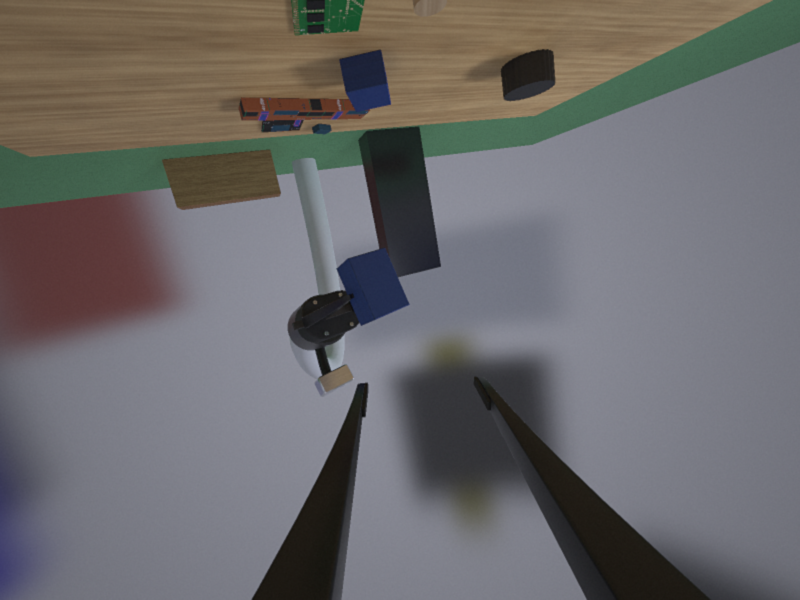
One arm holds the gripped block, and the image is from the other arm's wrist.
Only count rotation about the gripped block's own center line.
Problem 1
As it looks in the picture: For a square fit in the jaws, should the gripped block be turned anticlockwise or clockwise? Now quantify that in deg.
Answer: 3° clockwise
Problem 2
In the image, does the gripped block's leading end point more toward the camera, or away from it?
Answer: toward
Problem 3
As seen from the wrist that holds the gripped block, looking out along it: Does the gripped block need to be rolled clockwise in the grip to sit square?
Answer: no
